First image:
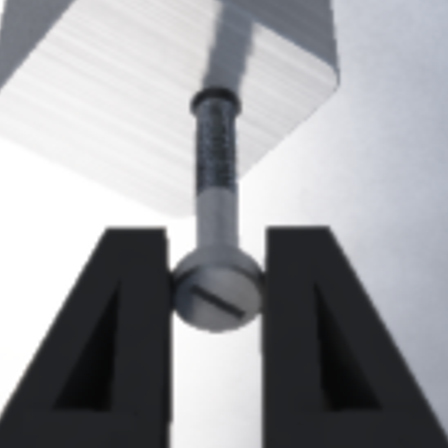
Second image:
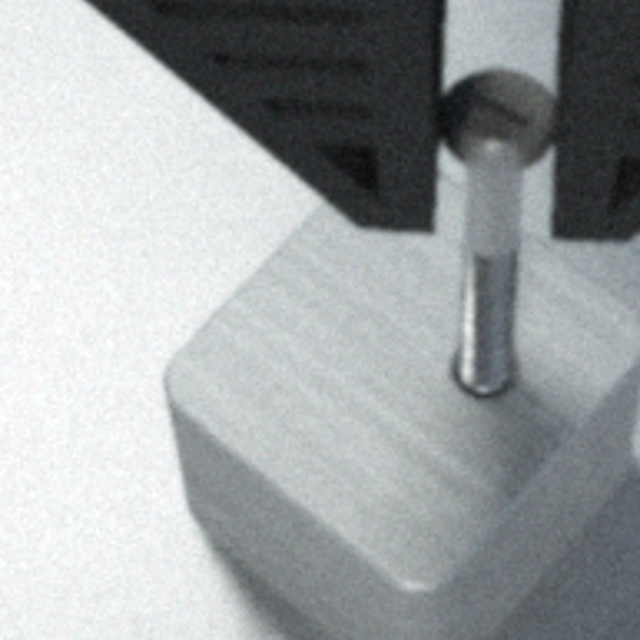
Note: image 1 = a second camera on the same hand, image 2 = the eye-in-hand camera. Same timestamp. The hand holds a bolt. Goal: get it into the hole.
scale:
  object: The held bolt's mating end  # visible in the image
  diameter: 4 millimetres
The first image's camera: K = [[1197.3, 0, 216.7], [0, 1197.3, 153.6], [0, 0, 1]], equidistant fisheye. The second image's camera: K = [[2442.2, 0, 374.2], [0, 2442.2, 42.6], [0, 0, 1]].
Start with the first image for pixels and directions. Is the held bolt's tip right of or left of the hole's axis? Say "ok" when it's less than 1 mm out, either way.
ok
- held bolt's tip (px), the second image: [484, 371]
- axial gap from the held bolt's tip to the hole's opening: 0.5 mm
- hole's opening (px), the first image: [215, 106]
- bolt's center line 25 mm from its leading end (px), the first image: [217, 279]
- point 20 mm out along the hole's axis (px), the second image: [491, 230]
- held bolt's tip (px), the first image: [215, 113]
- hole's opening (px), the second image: [485, 367]
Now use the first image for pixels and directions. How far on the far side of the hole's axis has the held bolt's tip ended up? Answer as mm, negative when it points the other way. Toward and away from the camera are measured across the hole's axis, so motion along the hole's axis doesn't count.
0.6
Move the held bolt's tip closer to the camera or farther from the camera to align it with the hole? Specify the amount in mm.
closer, 0.6 mm
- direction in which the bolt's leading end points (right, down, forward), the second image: [0.00, 0.72, 0.69]
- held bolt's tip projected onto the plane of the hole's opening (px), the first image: [215, 110]
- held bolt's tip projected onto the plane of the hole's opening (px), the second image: [484, 374]
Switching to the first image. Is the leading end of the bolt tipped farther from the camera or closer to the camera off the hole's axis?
farther
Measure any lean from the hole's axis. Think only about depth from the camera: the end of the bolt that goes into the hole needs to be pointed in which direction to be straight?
Toward the camera
